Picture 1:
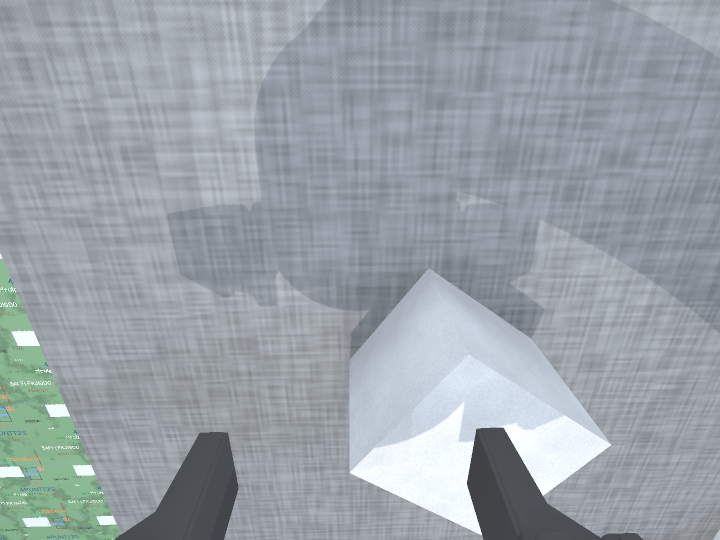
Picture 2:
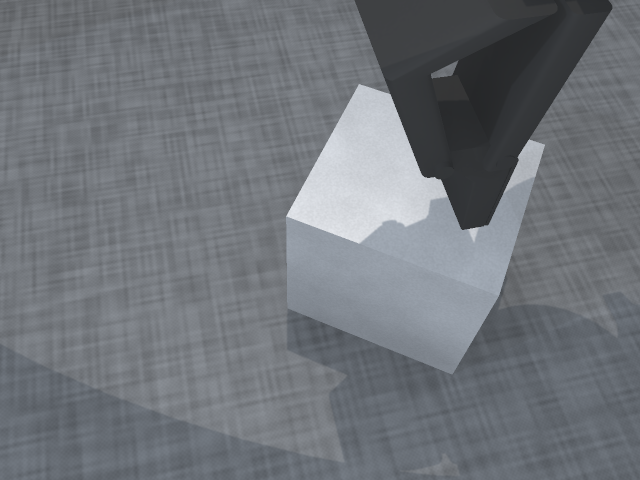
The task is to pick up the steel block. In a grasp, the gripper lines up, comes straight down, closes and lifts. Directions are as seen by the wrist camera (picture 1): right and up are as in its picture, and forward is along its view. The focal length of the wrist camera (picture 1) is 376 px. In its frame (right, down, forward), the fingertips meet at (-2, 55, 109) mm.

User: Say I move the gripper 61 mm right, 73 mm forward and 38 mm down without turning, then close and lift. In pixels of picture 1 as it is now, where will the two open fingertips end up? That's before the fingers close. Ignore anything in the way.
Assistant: (410, 463) and (552, 460)

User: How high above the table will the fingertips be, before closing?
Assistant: 25 mm

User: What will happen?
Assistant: It slips out of the fingers as they lift.
